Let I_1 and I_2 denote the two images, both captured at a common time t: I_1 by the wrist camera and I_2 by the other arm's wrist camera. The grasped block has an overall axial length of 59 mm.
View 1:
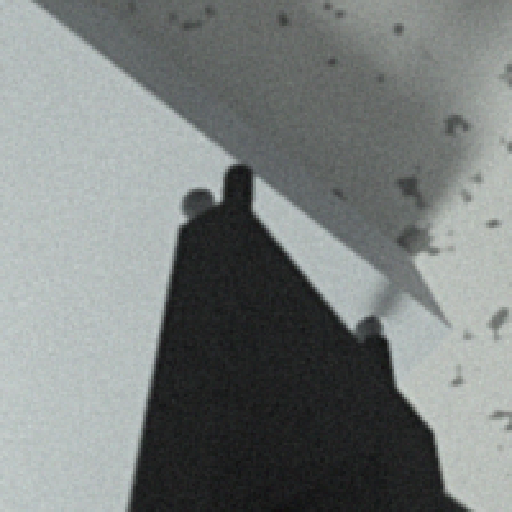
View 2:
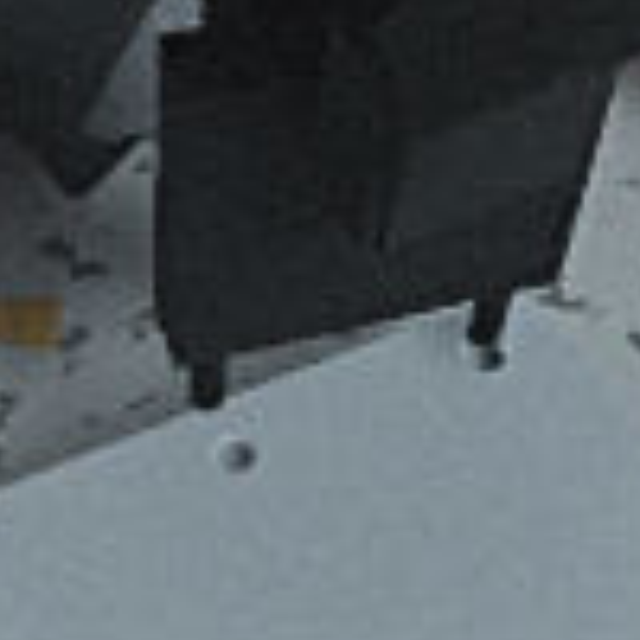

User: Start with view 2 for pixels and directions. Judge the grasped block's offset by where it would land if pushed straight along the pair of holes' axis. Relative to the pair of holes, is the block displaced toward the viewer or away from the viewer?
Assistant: Away from the viewer
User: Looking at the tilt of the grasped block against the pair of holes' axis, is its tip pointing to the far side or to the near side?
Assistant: Far side
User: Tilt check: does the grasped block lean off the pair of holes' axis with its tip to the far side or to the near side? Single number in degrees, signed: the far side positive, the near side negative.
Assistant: 11
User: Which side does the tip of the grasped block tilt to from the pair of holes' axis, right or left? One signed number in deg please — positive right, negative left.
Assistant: -2
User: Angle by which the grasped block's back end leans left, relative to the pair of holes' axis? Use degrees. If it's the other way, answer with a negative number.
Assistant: -2
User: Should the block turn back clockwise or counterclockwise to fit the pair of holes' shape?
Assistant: counterclockwise
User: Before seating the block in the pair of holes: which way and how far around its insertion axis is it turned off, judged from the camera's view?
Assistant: clockwise 12°
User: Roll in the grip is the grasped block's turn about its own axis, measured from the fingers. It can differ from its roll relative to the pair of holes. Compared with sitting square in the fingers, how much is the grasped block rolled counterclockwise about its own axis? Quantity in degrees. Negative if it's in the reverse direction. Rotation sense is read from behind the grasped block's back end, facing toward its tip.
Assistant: -12
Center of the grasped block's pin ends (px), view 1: (310, 262)
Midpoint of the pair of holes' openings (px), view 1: (288, 270)
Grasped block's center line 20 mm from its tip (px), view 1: (315, 368)
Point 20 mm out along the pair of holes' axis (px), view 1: (319, 362)
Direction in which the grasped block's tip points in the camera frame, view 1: [0.00, -0.39, 0.92]
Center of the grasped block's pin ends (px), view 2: (347, 366)
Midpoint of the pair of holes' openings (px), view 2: (362, 402)
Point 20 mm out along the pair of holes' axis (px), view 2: (374, 276)
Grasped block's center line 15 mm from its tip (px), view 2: (359, 291)
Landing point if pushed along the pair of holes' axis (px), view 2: (346, 382)
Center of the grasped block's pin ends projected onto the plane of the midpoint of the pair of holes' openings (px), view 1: (306, 252)
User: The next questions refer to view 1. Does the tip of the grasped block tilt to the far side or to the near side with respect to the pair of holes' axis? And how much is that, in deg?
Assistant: 1° to the near side
